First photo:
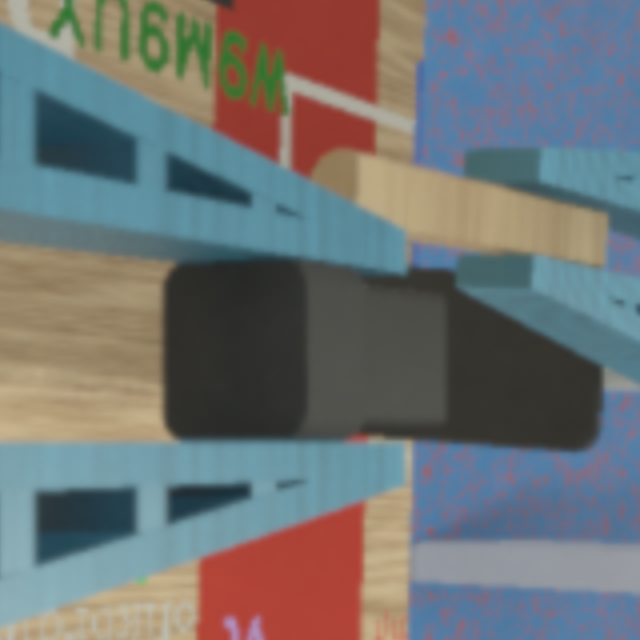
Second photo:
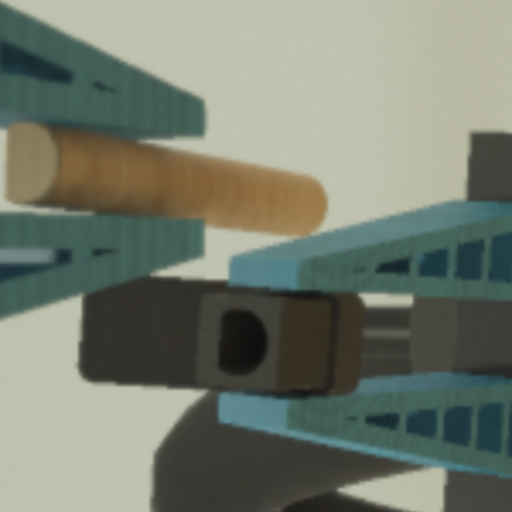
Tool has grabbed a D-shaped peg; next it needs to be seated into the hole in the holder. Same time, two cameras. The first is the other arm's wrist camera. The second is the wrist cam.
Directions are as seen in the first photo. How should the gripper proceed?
Twist the D-shaped peg 3.2° clockwise, as seen from its tail end. Move the D-shaped peg 17.4 mm down in the image and 16.8 mm toward the camera. Then slide it straight in.

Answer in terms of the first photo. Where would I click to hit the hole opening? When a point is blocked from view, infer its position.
(390, 361)

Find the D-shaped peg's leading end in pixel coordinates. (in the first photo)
(339, 188)

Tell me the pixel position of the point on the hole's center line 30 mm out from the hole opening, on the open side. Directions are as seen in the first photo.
(533, 370)

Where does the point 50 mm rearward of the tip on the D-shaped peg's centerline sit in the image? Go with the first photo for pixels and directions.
(553, 232)

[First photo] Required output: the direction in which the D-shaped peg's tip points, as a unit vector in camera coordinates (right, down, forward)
[-0.47, 0.00, -0.88]

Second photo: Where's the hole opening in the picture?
(237, 342)

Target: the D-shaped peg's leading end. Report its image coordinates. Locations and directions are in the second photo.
(299, 205)

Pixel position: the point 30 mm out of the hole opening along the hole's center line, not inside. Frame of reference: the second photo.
(123, 343)

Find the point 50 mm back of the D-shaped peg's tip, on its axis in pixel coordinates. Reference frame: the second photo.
(88, 172)

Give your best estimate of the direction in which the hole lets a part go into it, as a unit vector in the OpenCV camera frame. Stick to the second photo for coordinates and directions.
[0.39, 0.05, 0.92]

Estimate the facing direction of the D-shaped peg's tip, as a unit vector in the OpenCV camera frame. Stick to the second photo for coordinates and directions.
[0.39, 0.05, 0.92]

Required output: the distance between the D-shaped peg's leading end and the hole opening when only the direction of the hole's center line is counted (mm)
10.6 mm

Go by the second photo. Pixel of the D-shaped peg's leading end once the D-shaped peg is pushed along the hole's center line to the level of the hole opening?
(333, 210)

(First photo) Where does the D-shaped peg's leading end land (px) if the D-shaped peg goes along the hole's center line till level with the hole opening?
(281, 176)
